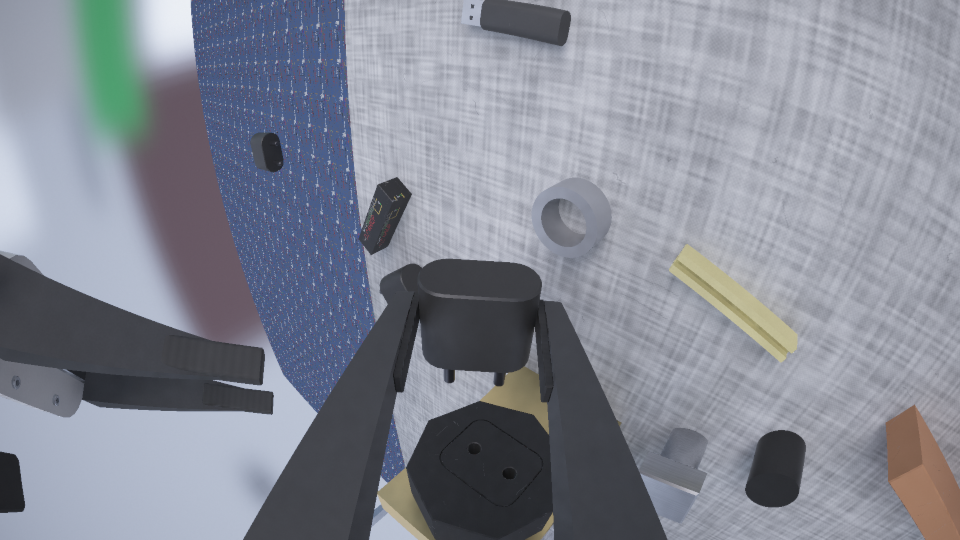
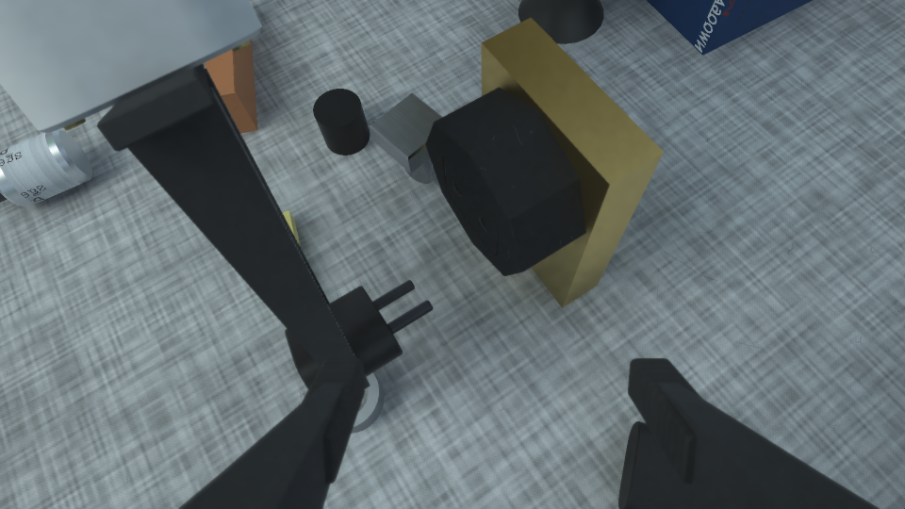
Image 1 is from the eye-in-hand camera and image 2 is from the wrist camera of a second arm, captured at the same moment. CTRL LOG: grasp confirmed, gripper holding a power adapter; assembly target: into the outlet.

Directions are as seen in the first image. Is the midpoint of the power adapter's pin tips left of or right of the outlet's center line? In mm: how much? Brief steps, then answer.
Tip at [474, 381], outlet at [491, 460]
Gap along the axis ≈ 33.5 mm
Pushed straight in, it lands at [470, 427]
Its miss has a component of 24.3 px left
Scale that way ≈ 2.31 px/mm
Offset = 24.3 / 2.31 = 10.5 mm
So: left, 10.5 mm
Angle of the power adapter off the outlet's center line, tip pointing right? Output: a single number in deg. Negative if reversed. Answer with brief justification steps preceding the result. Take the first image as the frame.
Tip at [474, 381]
50 mm back along its center line: [480, 277]
If it were straight, that would be at [481, 277]
The difference has a component of 1.0 px left
At about 3.31 px/mm, that's 1.0 / 3.31 = 0.3 mm
Its rear end leans asin(0.3 / 50) = 0° that way
So: 0
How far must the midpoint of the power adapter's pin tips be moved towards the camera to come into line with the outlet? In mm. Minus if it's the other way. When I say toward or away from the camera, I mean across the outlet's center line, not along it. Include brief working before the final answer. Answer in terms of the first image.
The first image: tip at [474, 381], outlet at [491, 460]
The second image: tip at [421, 293], outlet at [470, 206]
Let g be the gap along the axis, d the offset away from the first image's camera, and s the offset to the right in the first image
s ≈ -10.5 mm
In the first image it looks 29.1 mm out along the axis: 0.46 g + 0.88 d + 0.06 s = 29.1
In the second image it looks 32.1 mm out along the axis: 0.97 g + 0.13 d + 0.22 s = 32.1
Solving: g = 33.3 mm, d = 16.4 mm
So: 16.4
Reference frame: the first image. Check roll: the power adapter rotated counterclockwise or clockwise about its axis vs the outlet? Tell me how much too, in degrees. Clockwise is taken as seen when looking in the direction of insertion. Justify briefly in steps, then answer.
Across its tip, its midline runs from [444, 379] to [504, 383]
Matched to the outlet, that would run from [451, 366] to [497, 397]
So it's rolled about 37° counterclockwise
So: counterclockwise, 37°
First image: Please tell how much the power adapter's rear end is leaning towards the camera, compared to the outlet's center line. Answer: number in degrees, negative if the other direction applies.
0
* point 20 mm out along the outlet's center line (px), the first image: [495, 437]
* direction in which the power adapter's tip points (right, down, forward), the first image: [-0.05, 0.81, 0.58]
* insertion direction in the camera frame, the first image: [-0.05, 0.81, 0.58]
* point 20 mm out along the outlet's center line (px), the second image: [426, 232]
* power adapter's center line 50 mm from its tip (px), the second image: [302, 365]
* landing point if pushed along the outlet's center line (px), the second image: [495, 249]
